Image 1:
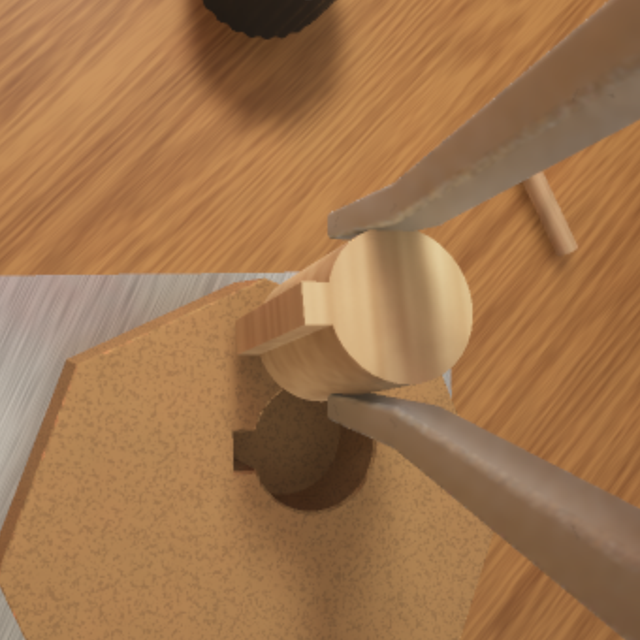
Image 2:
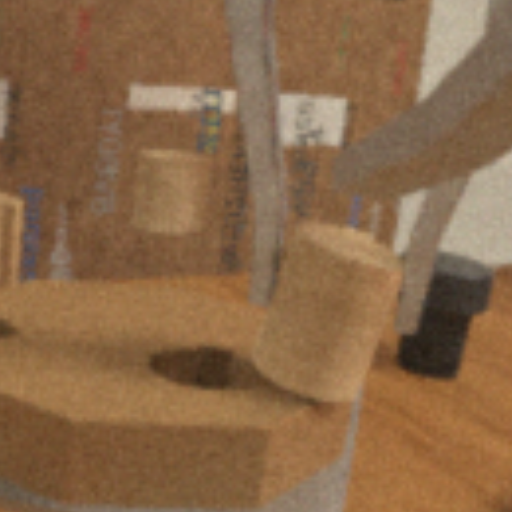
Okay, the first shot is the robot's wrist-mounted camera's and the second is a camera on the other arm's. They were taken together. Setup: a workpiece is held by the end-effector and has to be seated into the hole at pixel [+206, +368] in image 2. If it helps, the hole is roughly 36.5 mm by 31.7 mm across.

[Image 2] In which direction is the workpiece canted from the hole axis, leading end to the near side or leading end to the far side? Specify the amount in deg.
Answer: 1° to the far side
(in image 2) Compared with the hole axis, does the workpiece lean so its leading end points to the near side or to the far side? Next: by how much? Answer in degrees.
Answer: 1° to the far side
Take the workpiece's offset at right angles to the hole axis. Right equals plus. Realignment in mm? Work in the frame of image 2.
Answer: -26.2 mm
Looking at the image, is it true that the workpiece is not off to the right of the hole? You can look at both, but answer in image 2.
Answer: No
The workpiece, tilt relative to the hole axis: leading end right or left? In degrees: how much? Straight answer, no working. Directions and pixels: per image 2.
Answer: 11° left
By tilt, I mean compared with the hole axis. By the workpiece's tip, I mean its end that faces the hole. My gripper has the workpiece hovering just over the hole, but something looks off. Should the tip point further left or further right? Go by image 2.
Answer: Further right.
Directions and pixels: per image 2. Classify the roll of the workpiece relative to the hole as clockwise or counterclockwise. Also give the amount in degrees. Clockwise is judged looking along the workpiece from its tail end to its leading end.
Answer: 2° clockwise
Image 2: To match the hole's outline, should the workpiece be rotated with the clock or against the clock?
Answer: against
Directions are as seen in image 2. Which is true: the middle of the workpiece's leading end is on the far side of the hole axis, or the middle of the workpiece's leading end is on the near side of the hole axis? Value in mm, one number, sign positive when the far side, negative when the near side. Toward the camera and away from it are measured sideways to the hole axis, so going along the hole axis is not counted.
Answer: -1.9
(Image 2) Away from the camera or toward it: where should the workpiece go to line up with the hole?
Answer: Away from it
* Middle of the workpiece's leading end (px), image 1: [316, 337]
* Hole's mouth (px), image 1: [315, 446]
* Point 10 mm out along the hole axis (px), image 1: [334, 453]
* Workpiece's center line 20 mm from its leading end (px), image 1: [357, 321]
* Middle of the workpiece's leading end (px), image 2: [304, 374]
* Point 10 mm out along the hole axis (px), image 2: [210, 332]
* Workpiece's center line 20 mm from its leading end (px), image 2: [329, 307]
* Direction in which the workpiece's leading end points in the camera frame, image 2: [-0.28, 0.86, 0.42]
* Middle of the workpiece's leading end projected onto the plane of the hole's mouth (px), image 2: [302, 385]
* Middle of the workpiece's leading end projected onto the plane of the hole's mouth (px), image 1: [311, 336]
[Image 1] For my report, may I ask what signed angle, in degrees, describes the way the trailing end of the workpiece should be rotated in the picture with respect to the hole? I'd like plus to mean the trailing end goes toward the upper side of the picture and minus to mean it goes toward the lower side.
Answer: -11°
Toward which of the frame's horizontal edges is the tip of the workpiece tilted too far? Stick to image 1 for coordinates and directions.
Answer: Toward the bottom edge
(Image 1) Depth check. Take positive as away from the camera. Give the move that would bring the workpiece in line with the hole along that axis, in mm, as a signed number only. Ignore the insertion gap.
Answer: +7.0
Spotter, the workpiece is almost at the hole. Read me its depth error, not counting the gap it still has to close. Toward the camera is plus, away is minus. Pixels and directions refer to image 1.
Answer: +7.0 mm
